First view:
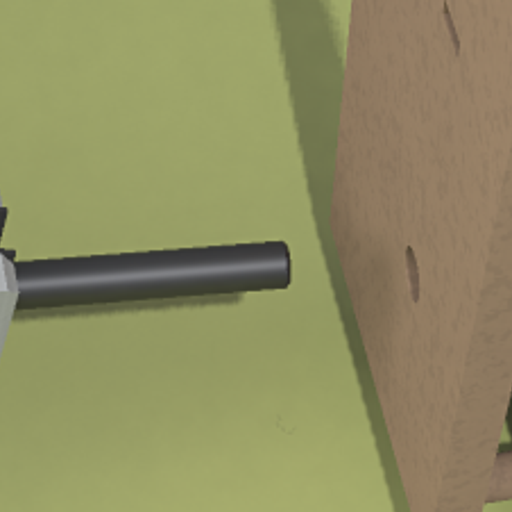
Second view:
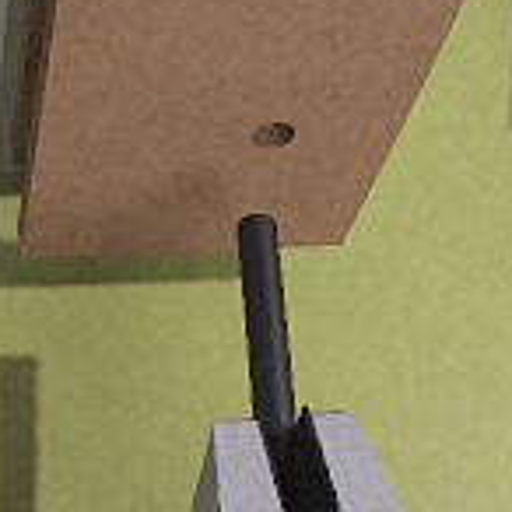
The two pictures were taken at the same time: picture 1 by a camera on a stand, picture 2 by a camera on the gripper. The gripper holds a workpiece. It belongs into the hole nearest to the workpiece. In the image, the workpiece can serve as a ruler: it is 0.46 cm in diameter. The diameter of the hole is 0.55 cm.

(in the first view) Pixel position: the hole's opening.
[412, 274]
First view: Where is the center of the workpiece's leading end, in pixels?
[288, 264]
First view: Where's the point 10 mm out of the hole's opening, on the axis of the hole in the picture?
[311, 289]
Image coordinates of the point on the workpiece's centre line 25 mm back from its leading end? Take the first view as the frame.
[31, 284]
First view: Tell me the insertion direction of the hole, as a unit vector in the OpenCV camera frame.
[0.98, -0.16, 0.14]
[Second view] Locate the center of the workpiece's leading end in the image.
[255, 221]
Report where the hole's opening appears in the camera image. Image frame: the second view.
[273, 136]
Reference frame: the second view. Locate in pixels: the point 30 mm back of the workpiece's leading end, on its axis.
[278, 465]
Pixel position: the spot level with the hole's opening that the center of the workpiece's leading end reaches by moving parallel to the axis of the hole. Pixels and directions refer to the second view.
[239, 141]
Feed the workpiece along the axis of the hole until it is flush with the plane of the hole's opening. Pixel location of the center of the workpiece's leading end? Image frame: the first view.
[401, 248]
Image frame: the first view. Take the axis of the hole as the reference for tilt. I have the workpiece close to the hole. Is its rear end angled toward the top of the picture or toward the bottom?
Top
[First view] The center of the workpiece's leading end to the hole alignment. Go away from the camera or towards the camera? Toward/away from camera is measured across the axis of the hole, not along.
Towards
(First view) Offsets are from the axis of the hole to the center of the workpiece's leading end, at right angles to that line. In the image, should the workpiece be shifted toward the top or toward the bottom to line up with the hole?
Toward the bottom
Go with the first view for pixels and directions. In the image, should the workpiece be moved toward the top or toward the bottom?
Bottom
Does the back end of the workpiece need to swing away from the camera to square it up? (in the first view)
No
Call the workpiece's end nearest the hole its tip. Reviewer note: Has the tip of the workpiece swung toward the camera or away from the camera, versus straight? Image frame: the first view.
The tip has swung 3° toward the camera.
